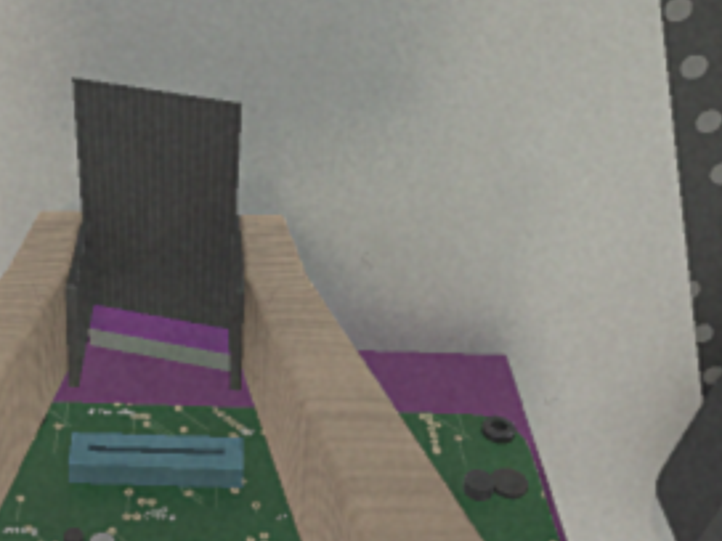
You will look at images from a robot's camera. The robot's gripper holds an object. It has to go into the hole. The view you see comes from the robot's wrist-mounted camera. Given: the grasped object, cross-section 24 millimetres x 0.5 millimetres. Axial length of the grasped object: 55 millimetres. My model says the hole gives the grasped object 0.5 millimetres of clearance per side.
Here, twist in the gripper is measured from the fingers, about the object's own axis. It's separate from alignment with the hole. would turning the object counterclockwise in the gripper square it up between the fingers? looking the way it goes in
yes

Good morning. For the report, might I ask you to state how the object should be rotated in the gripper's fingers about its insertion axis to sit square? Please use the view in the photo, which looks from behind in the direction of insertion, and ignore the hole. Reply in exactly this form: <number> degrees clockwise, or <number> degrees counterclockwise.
13 degrees counterclockwise

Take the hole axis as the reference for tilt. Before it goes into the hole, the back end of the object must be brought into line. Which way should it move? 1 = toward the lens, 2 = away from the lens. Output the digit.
2

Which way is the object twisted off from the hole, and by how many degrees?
Clockwise, 13°

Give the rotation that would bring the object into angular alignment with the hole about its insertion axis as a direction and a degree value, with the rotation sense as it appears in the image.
anticlockwise 13 deg

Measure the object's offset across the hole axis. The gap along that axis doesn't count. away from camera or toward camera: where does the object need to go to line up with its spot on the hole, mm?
away from camera, 6.8 mm
